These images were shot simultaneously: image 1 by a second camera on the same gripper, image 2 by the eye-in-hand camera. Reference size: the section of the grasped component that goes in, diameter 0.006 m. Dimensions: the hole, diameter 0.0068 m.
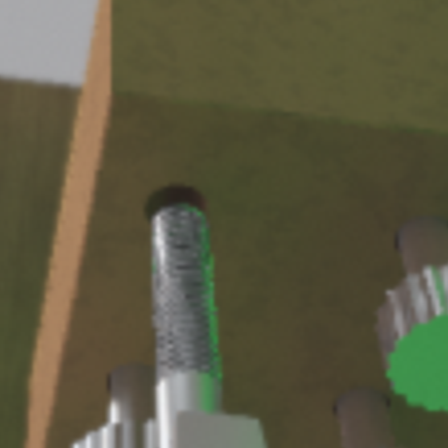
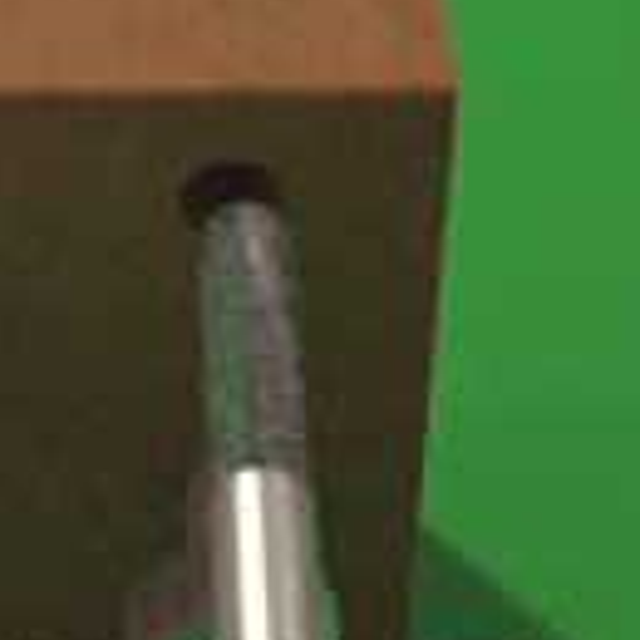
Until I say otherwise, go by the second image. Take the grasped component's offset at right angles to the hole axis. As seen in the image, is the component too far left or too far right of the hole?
Too far right
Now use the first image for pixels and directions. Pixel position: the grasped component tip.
(179, 224)
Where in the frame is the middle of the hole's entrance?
(176, 209)
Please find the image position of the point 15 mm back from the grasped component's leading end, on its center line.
(186, 336)
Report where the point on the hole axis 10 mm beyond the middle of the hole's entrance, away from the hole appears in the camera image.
(180, 278)
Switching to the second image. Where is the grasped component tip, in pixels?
(245, 235)
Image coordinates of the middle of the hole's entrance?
(231, 200)
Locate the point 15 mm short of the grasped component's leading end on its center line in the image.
(256, 416)
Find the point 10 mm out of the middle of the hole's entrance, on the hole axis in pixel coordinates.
(236, 312)
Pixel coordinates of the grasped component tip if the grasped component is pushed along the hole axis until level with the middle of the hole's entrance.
(244, 201)
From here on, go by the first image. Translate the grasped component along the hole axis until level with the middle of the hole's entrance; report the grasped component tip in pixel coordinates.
(178, 203)
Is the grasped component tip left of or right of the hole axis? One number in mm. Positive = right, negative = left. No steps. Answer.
0
